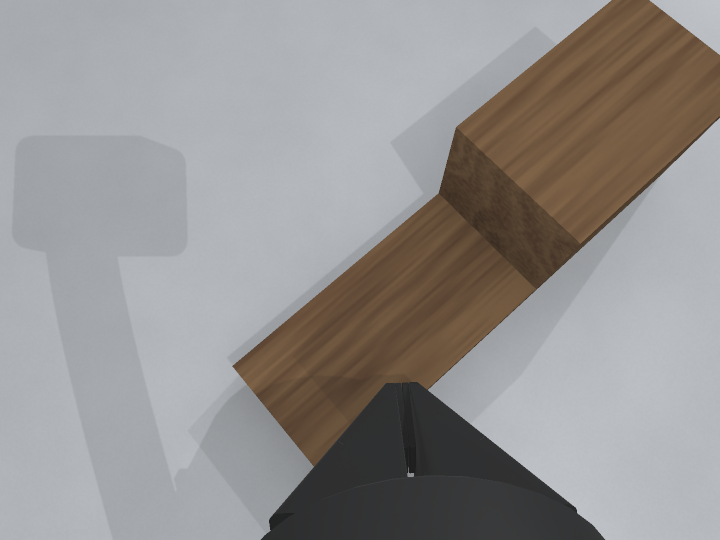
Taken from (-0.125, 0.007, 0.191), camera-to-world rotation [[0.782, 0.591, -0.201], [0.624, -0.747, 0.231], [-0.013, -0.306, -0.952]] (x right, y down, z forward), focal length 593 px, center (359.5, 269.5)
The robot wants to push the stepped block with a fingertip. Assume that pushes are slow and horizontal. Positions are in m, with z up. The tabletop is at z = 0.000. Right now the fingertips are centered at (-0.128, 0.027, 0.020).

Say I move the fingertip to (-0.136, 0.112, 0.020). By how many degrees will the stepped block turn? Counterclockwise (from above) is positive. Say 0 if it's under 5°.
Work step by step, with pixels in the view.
The push goes from (401, 395) to (545, 168).
In the view, it goes mostly up.
The center of mass is at (528, 197).
The push's line passes through the center of mass.
Pushing up, through the center of mass, slides it with almost no turn.
Answer: 0

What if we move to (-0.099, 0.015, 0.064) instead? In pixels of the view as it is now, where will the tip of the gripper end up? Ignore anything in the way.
(494, 513)

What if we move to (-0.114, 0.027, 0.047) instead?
(456, 421)
